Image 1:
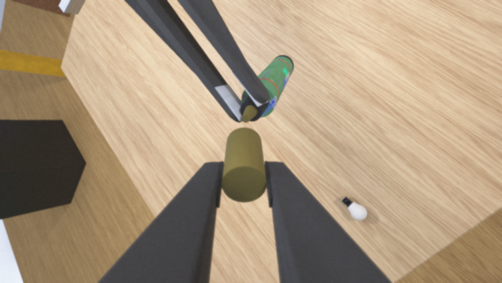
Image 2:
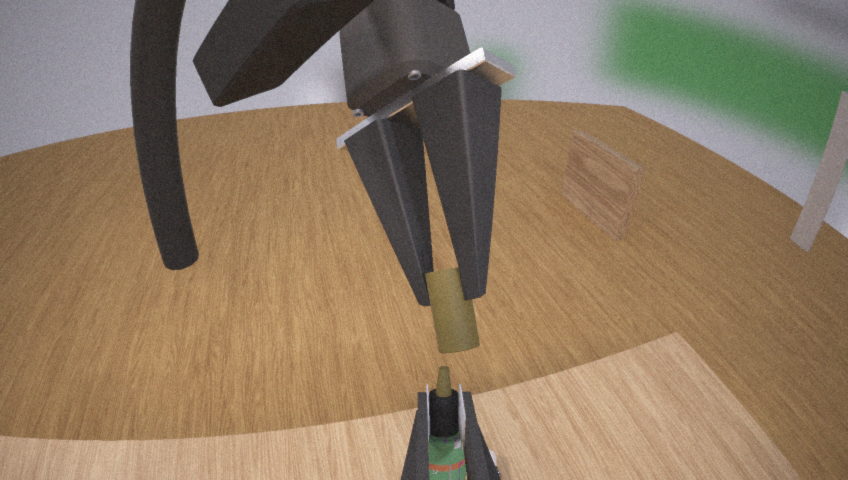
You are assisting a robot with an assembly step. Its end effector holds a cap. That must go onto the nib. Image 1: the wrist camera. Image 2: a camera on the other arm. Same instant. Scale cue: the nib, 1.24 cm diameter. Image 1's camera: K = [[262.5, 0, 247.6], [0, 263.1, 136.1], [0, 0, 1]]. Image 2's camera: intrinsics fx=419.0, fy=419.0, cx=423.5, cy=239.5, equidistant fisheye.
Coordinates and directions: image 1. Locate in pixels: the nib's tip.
(245, 119)
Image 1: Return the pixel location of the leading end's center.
(244, 142)
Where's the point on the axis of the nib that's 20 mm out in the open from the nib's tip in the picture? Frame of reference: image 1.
(232, 137)
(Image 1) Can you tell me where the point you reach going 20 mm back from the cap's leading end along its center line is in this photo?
(244, 167)
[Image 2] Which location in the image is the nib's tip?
(444, 367)
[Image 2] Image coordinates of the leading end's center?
(459, 348)
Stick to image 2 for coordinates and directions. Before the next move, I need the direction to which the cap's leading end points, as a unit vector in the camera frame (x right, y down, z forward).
[0.17, 0.98, -0.14]
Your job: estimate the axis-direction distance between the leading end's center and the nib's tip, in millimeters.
5 mm
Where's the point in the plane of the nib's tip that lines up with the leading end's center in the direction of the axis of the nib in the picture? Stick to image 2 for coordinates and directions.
(459, 360)
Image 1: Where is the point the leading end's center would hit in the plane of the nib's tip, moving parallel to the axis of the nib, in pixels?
(246, 138)
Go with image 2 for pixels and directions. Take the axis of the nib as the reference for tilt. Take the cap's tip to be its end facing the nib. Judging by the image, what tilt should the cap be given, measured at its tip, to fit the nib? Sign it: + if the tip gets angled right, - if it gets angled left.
-11°
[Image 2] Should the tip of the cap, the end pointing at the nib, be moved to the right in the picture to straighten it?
No
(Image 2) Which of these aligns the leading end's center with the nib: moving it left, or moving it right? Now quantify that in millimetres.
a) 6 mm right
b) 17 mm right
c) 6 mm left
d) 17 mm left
c
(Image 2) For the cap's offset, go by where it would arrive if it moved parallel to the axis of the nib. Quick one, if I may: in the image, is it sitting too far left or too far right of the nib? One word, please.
right
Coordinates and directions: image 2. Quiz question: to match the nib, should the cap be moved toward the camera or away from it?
Toward it
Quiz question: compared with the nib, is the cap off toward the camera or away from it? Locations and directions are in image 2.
Away from it
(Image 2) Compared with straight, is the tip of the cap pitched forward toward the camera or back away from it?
The tip is pitched forward toward the camera.
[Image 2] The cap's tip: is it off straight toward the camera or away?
Toward, by 11°.
